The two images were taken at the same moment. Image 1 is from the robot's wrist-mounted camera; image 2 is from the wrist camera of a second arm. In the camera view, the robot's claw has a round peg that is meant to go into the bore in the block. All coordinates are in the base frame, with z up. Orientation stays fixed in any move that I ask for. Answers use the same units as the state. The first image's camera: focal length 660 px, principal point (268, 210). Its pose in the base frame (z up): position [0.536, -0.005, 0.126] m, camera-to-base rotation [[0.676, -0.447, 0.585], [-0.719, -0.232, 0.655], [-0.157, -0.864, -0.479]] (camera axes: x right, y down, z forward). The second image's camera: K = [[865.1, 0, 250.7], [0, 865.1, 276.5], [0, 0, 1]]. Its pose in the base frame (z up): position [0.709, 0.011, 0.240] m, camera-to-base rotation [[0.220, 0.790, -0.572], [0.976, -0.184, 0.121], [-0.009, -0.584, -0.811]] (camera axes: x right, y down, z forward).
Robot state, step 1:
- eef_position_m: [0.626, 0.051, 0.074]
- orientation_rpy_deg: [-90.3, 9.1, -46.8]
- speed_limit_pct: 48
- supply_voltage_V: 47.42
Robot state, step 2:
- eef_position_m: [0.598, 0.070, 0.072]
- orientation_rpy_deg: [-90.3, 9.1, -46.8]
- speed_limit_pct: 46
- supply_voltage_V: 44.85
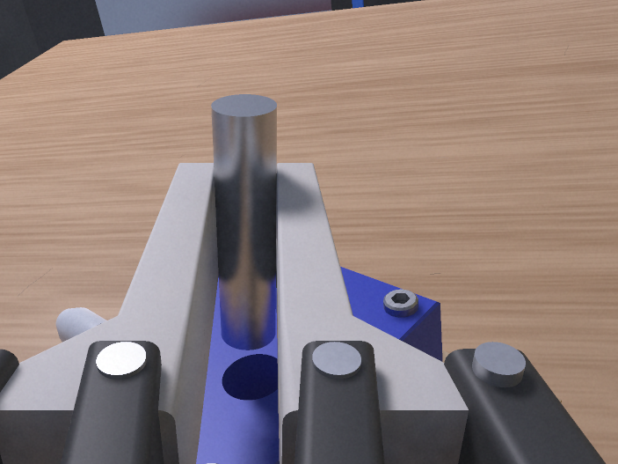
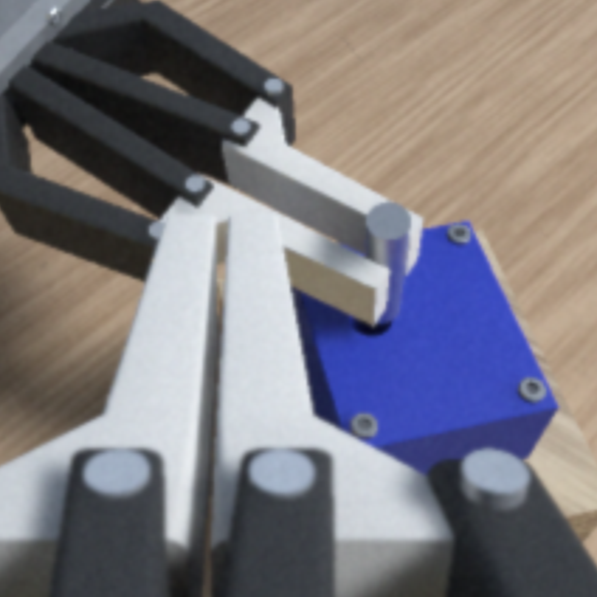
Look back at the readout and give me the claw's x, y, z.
[0.598, 0.070, 0.072]
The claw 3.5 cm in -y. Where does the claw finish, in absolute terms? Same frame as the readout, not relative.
[0.598, 0.035, 0.072]
